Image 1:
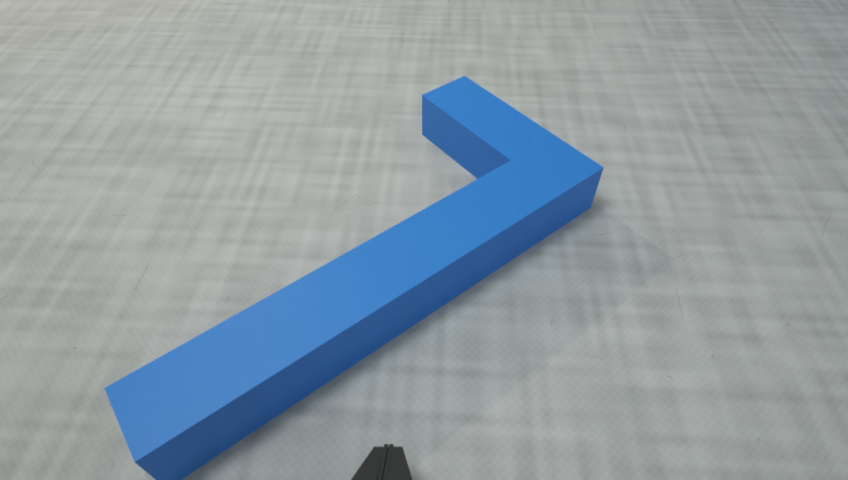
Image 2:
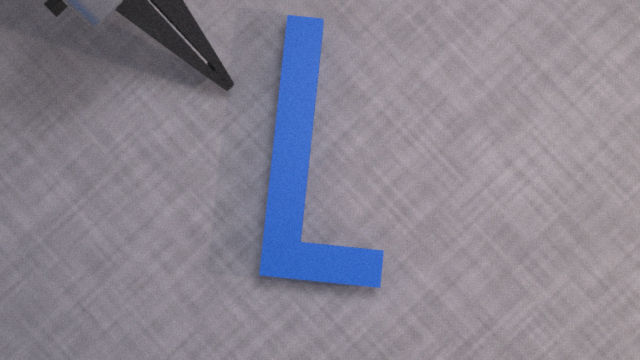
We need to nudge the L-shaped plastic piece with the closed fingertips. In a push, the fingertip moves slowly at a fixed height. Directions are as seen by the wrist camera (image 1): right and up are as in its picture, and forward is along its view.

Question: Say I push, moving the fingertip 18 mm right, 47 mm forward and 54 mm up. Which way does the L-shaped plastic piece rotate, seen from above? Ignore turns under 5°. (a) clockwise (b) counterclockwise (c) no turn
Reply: c
